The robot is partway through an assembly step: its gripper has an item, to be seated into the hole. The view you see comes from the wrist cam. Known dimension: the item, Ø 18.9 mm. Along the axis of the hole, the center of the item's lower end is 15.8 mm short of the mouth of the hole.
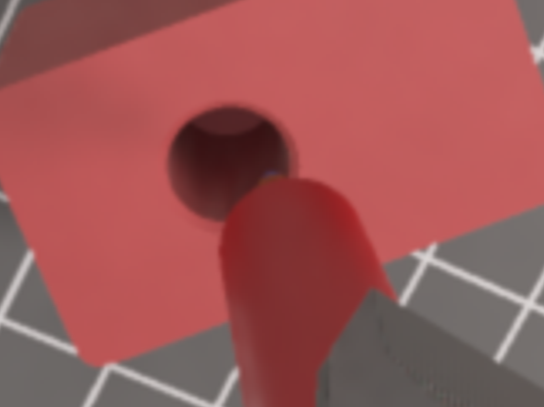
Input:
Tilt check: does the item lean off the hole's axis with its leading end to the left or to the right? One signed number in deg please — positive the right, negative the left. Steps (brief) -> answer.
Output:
Leading end at (270, 177)
50 mm back along its center line: (306, 292)
If it were straight, that would be at (284, 326)
The difference has a component of 23.3 px to the right
At about 8.46 px/mm, that's 23.3 / 8.46 = 2.8 mm
Its tail end leans asin(2.8 / 50) = 3° that way, so its leading end points to the left
Final answer: -3

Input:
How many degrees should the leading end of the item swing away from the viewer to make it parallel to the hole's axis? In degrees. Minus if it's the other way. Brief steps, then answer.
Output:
Leading end at (270, 177)
50 mm back along its center line: (306, 292)
If it were straight, that would be at (284, 326)
The difference has a component of 30.8 px toward the viewer
At about 7.79 px/mm, that's 30.8 / 7.79 = 4.0 mm
Its tail end leans asin(4.0 / 50) = 5° that way, so its leading end points away from the viewer
Final answer: -5

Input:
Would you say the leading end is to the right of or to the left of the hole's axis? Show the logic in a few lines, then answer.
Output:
Leading end at (270, 177), hole at (228, 168)
Gap along the axis ≈ 15.8 mm
Pushed straight in, it lands at (267, 142)
Its miss has a component of 39.8 px to the right
Scale that way ≈ 6.33 px/mm
Offset = 39.8 / 6.33 = 6.3 mm
Final answer: Right

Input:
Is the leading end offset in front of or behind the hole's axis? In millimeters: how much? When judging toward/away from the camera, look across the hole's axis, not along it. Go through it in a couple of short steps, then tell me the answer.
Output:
Leading end at (270, 177), hole at (228, 168)
Gap along the axis ≈ 15.8 mm
Pushed straight in, it lands at (267, 142)
Its miss has a component of 23.6 px toward the viewer
Scale that way ≈ 5.97 px/mm
Offset = 23.6 / 5.97 = 4.0 mm
Final answer: 4.0 mm in front

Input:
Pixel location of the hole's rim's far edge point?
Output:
(232, 226)

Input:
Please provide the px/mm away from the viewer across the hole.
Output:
6.0

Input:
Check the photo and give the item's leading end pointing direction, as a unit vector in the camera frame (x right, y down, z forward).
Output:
[-0.15, -0.16, 0.98]

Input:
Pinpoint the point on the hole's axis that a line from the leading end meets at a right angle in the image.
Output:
(229, 205)

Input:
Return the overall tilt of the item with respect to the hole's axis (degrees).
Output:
6
